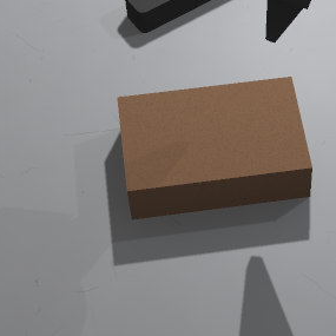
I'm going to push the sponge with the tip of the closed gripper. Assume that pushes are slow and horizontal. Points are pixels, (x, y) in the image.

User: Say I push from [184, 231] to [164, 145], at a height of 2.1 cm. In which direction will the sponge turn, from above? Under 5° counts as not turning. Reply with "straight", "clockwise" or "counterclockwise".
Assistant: clockwise
